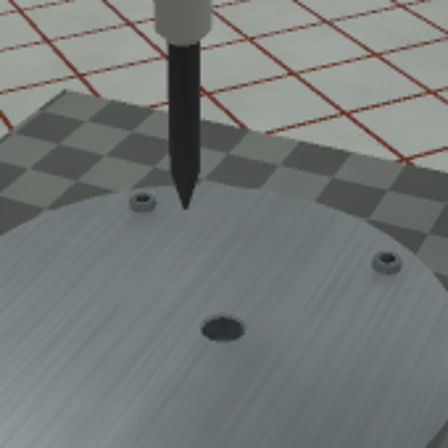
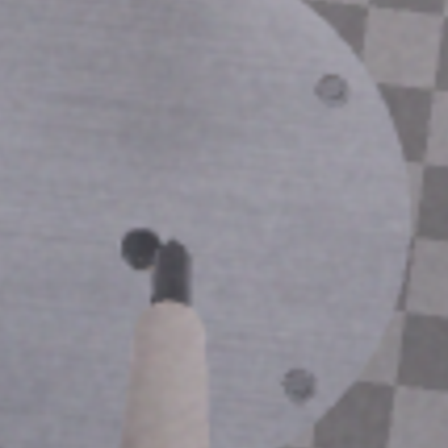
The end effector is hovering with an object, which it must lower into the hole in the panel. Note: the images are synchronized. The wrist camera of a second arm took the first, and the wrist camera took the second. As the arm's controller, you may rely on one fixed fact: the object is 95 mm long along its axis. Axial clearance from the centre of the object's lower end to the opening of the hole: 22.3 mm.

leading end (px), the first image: [185, 208]
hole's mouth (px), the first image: [223, 327]
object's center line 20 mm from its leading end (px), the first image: [184, 116]
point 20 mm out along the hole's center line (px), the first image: [224, 244]
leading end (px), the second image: [173, 240]
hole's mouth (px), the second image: [140, 250]
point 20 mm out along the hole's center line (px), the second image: [137, 290]
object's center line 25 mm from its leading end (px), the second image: [170, 300]
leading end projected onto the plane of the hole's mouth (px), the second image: [172, 201]
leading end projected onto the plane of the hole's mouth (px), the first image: [187, 300]
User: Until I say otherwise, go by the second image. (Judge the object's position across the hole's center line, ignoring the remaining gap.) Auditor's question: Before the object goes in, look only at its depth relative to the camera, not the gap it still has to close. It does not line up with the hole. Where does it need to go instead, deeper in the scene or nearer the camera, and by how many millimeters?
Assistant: Deeper in the scene, 10.1 mm
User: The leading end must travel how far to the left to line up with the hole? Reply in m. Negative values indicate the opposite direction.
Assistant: +0.0059
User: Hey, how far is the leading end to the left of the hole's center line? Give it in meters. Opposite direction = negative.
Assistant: -0.0059
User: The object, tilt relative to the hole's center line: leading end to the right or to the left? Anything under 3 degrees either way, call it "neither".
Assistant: neither
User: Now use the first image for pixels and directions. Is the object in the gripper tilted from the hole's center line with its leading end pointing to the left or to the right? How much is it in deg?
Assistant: 0 degrees
